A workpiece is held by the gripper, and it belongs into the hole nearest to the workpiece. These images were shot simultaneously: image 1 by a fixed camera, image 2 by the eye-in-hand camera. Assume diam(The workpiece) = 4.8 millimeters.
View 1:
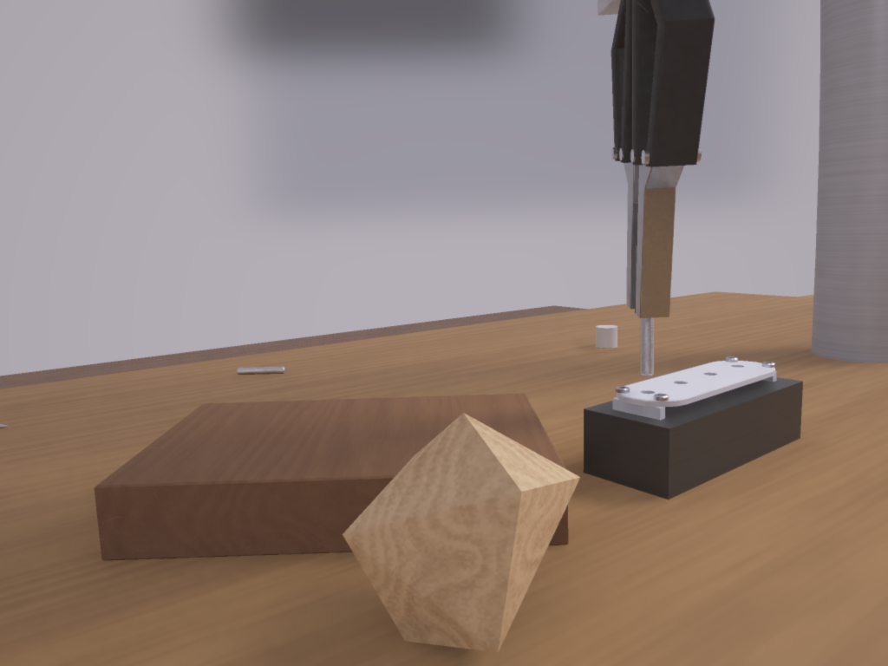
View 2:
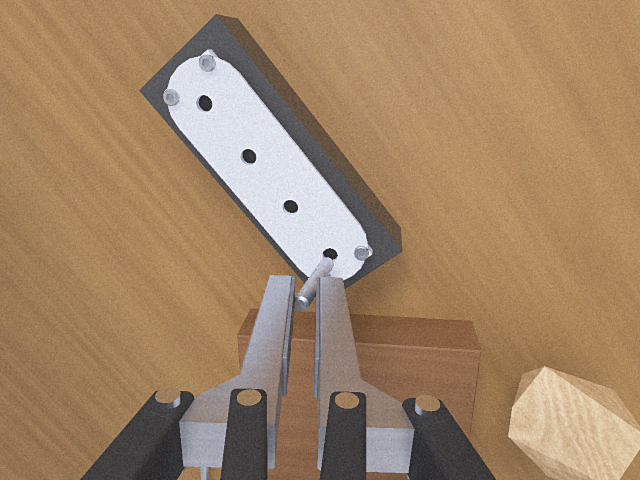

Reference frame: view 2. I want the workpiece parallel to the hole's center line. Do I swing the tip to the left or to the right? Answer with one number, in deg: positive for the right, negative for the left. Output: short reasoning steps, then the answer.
Tip at (327, 263)
30 mm back along its center line: (302, 301)
If it were straight, that would be at (316, 304)
The difference has a component of 14.0 px to the left
At about 3.47 px/mm, that's 14.0 / 3.47 = 4.0 mm
Its rear end leans asin(4.0 / 30) = 8° that way, so its tip points to the right
Answer: -8

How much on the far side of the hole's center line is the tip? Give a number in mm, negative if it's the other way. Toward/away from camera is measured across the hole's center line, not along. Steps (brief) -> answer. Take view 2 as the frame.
View 2: tip at (327, 263), hole at (330, 255)
View 1: tip at (647, 375), hole at (647, 392)
Let g be the gap along the axis, d the offset away from view 2's camera, and s the offset to the right in view 2
s ≈ -0.1 mm
In view 2 it looks 2.8 mm out along the axis: 0.4 g + 0.92 d = 2.8
In view 1 it looks 6.3 mm out along the axis: 0.97 g - 0.01 d - 0.23 s = 6.3
Solving: g = 6.5 mm, d = 0.2 mm
Answer: 0.2

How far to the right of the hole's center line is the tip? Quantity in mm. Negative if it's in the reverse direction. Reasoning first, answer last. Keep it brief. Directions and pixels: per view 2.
Tip at (327, 263), hole at (330, 255)
Gap along the axis ≈ 6.5 mm
Pushed straight in, it lands at (329, 255)
Its miss has a component of 0.3 px to the left
Scale that way ≈ 2.81 px/mm
Offset = 0.3 / 2.81 = 0.1 mm
Answer: -0.1
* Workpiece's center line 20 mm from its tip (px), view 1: (647, 322)
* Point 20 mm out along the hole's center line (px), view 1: (648, 340)
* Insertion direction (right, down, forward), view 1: [0.03, 0.99, 0.15]
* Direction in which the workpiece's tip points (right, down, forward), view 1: [0.01, 1.00, 0.02]
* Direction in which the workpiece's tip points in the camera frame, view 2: [0.26, -0.33, 0.91]
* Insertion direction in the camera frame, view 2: [0.13, -0.36, 0.92]
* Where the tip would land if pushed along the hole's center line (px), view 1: (647, 392)

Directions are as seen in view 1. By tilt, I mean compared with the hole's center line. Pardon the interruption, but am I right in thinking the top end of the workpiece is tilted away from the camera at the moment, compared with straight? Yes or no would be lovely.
Yes

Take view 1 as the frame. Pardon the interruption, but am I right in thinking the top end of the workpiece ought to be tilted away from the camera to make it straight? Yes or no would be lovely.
No

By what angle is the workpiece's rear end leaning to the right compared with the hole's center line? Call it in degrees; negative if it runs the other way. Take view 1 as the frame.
-1
